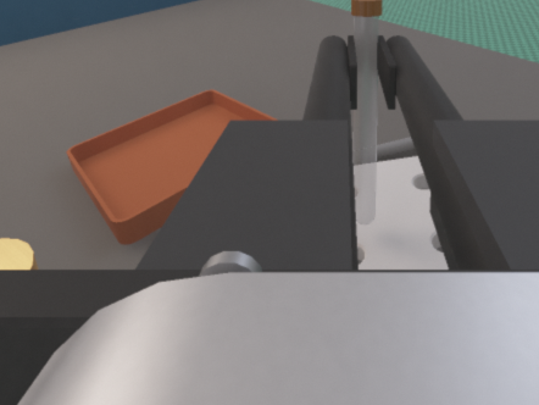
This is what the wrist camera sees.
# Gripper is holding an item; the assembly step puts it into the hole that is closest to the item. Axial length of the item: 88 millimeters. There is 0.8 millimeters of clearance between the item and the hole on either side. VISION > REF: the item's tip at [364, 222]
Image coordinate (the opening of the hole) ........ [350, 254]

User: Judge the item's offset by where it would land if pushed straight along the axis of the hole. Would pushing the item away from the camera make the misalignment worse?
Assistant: Yes
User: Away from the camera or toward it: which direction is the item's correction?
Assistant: Toward the camera.
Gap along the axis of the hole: 5.8 mm
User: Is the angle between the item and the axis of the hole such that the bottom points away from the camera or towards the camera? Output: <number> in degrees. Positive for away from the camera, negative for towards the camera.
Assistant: -5
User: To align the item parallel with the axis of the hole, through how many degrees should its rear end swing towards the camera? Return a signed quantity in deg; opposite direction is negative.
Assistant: 5
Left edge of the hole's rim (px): [337, 256]
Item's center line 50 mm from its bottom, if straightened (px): [346, 107]
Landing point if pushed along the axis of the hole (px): [365, 234]
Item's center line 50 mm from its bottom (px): [365, 100]
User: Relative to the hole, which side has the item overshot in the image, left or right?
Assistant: Right
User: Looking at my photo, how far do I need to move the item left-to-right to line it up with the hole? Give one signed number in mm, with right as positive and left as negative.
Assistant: -6.9 mm
